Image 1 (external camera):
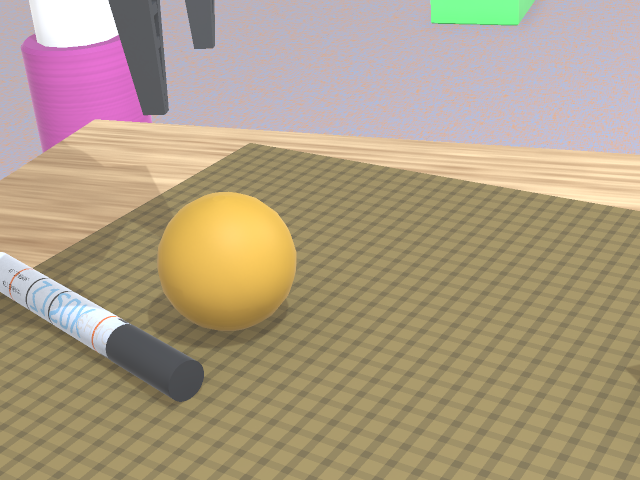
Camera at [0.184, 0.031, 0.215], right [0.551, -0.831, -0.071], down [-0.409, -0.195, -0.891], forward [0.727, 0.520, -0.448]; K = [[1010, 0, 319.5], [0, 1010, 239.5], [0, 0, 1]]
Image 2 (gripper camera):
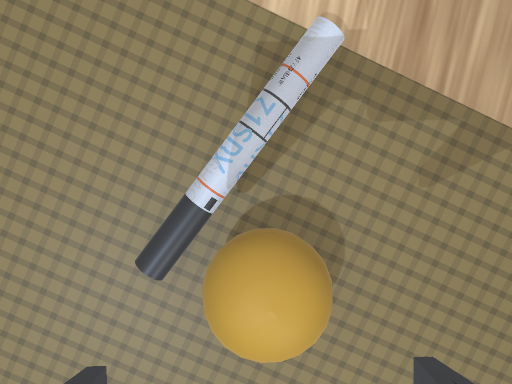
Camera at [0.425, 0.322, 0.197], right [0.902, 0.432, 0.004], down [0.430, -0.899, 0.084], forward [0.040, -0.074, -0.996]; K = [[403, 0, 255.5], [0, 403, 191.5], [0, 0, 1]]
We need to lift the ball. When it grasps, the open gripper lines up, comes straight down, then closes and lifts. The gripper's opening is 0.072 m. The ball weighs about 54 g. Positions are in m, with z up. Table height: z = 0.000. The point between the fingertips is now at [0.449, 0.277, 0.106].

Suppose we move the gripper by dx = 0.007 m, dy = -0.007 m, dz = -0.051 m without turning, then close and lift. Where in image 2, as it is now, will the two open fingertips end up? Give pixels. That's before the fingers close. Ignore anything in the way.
[168, 328] and [366, 322]

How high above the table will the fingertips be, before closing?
0.055 m

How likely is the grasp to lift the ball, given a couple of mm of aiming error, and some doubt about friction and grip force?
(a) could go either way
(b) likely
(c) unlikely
c

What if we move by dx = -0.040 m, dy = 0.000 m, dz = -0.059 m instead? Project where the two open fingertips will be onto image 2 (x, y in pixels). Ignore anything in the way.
[65, 251] and [257, 245]

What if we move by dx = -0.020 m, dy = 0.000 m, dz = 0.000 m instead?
[27, 345] and [337, 337]
